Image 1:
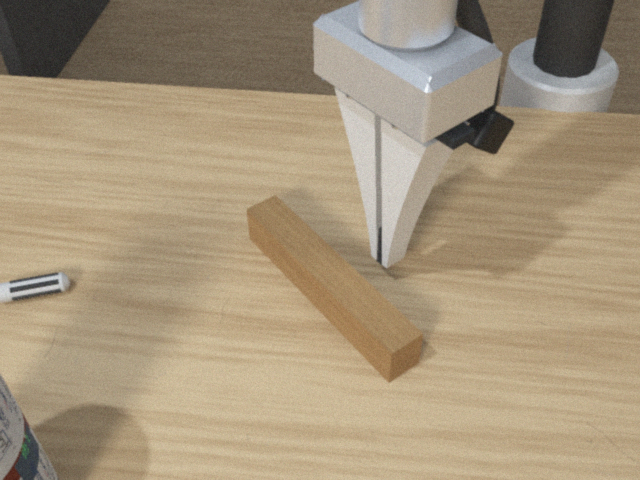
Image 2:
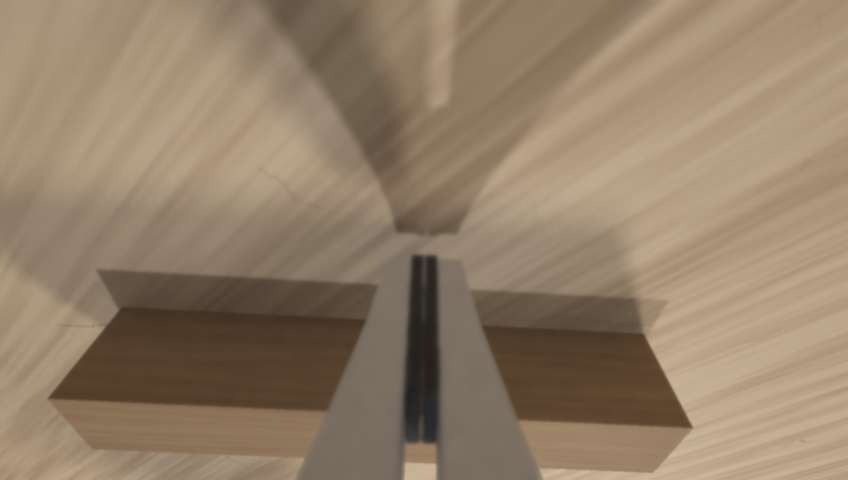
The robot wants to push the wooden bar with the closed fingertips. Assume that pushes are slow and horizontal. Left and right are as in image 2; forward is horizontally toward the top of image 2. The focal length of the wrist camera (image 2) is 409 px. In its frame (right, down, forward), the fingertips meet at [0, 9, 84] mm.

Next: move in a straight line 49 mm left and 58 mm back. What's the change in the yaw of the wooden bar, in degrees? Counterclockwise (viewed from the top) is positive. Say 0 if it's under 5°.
25

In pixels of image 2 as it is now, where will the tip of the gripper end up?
[257, 425]
